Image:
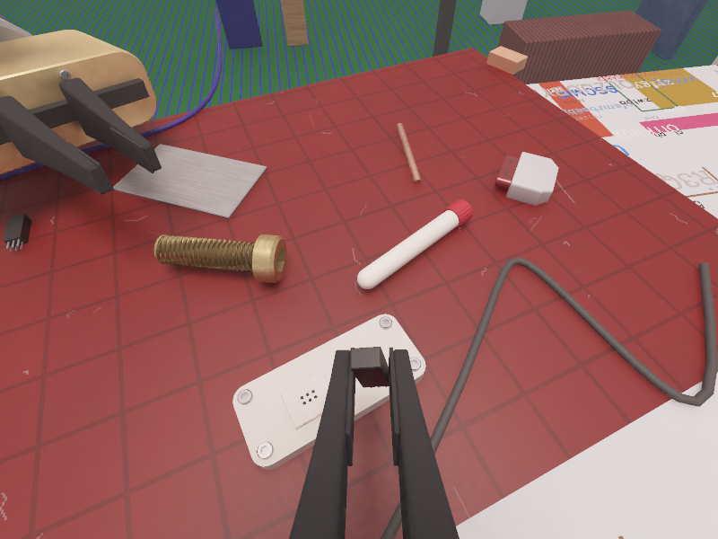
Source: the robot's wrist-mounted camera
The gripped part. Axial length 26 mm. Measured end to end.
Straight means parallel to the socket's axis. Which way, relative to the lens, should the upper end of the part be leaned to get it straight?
Away from the lens

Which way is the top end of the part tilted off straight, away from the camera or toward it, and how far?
Toward the camera, 2.3 degrees

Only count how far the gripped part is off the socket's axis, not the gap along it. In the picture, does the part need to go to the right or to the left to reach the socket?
It needs to go to the left.

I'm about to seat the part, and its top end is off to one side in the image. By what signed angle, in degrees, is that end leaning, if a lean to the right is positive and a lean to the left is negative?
-10.2°

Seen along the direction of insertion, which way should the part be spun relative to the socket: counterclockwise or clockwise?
It should be spun counterclockwise.

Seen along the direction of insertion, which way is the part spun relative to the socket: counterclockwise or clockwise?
It's spun clockwise.

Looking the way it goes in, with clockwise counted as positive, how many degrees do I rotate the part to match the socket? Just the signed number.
-30.0

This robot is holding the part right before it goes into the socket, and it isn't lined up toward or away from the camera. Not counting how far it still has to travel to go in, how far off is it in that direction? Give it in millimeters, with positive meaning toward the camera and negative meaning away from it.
+10 mm
